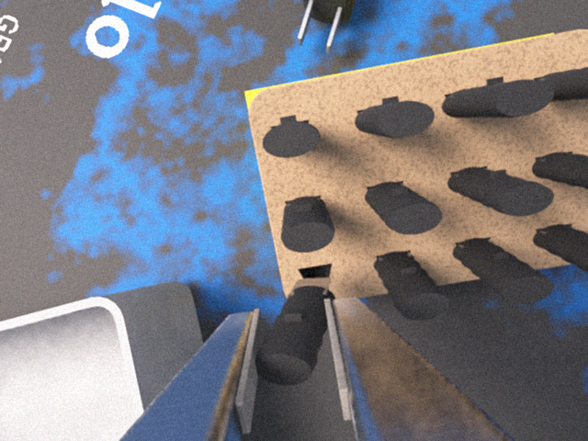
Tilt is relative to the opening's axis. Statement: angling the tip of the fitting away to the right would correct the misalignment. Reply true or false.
false
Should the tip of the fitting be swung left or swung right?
It should be swung left.
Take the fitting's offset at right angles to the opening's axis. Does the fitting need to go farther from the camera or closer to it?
Farther from the camera, by 2.9 mm.
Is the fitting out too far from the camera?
No
